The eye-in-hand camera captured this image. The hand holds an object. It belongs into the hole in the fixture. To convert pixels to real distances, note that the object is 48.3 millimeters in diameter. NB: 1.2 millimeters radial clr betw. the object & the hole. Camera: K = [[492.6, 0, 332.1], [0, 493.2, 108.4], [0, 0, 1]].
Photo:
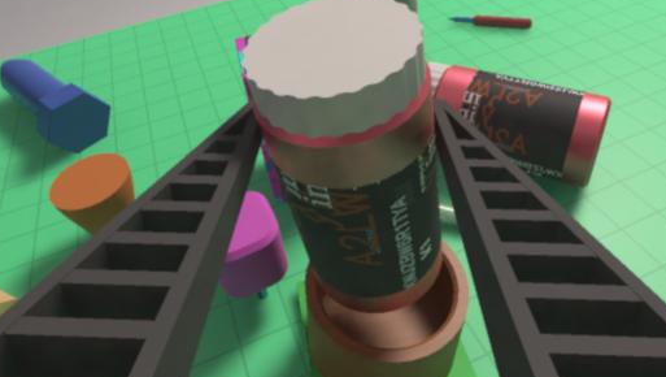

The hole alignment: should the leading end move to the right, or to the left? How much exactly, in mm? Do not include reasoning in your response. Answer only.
right, 4 mm
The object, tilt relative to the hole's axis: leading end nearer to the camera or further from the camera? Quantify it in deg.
further, 5 degrees
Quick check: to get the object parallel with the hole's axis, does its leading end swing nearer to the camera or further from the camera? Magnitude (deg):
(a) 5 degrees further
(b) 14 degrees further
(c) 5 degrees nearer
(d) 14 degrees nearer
c
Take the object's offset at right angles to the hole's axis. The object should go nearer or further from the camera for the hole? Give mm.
Nearer, 5 mm.
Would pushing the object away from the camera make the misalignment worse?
Yes
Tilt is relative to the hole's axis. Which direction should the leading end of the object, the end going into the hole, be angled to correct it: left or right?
left
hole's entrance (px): (385, 279)
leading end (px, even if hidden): (376, 253)
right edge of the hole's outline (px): (454, 287)
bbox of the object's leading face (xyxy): [318, 206, 436, 310]
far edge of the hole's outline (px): (389, 227)
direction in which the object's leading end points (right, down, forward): [0.18, 0.75, 0.64]
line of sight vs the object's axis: 33 degrees
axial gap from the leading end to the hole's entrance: 8 mm
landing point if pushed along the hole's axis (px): (375, 267)
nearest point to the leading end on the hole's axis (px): (387, 266)
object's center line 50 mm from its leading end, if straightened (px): (383, 154)
